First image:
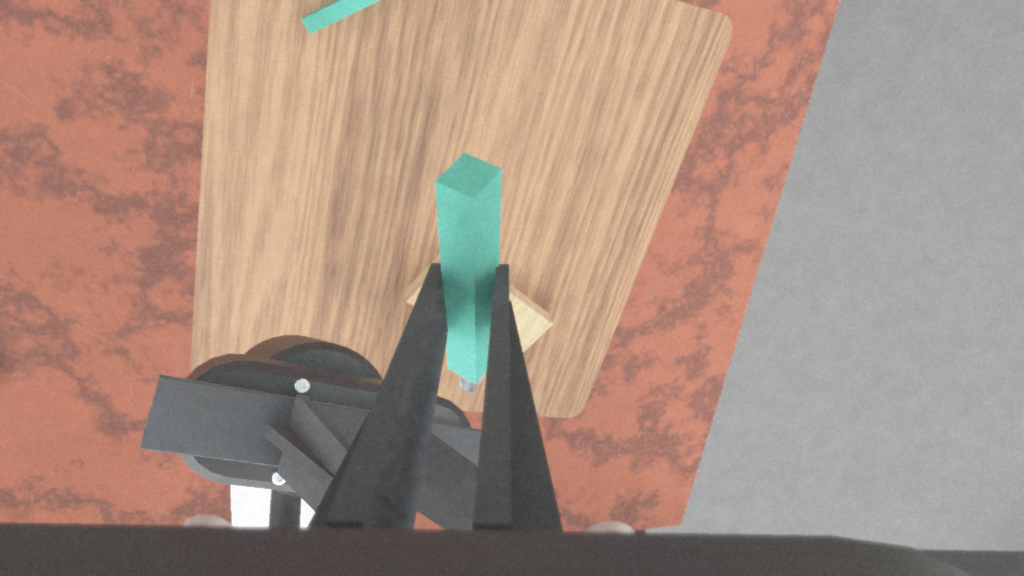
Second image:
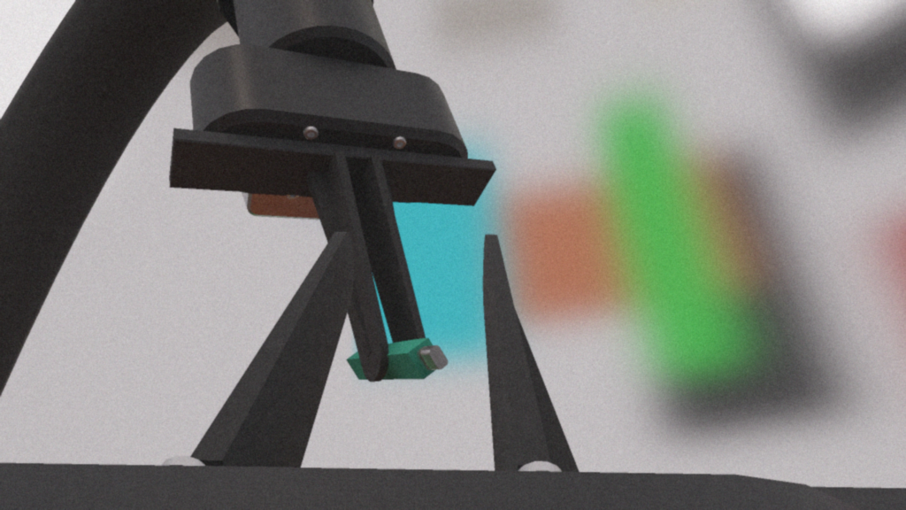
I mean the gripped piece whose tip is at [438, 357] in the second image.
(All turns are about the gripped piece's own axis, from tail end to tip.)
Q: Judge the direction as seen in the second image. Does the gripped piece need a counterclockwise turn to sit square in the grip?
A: no
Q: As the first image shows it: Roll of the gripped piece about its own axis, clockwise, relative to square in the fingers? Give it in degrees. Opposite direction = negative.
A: 30.6
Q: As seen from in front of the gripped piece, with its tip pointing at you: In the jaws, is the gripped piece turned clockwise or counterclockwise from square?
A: counterclockwise
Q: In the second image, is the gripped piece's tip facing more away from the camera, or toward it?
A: toward
